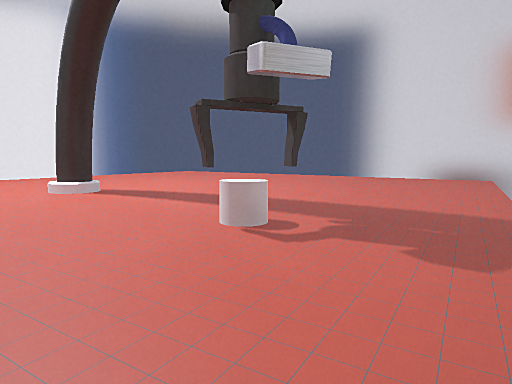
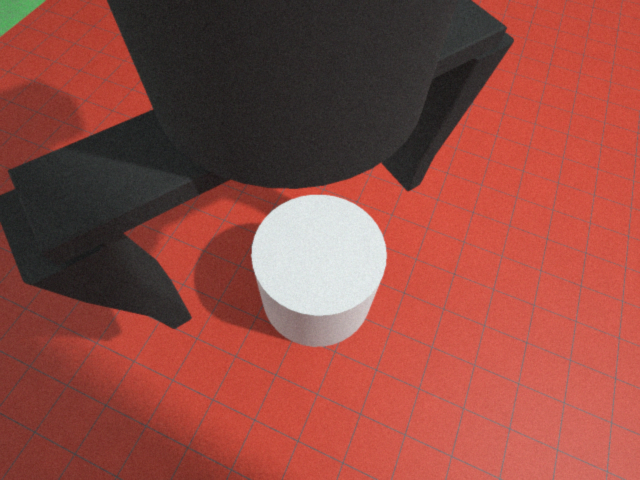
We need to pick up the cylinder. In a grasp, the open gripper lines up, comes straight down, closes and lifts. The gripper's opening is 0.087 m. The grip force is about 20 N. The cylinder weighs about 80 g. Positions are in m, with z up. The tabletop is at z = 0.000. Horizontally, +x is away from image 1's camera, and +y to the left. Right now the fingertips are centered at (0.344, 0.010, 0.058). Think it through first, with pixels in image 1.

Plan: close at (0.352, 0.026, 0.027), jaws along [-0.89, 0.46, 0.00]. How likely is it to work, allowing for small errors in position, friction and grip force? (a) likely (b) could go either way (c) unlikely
Open fingertips: (213, 200) and (255, 192)
Their height above the table: 0.027 m
Way in: clear.
The fingers overlap it by 0.017 m from their tips.
Width at the pads: 0.049 m
Once gripped, the pads press on it about 10° from head-on.
Weight: about 80 g
Center of mass: (243, 201), 0.010 m horizontally from the middle of where it's gripped
The pads can hold that.
Answer: a
